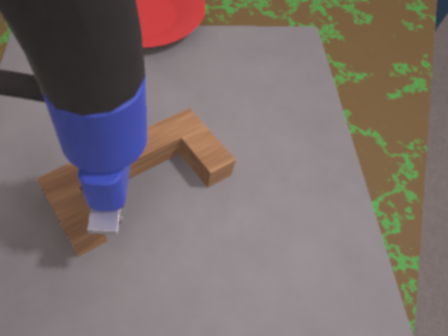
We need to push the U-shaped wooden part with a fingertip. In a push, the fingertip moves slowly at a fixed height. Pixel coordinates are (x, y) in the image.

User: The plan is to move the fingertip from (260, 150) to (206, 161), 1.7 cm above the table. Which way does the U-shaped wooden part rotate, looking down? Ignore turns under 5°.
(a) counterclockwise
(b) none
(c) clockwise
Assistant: b
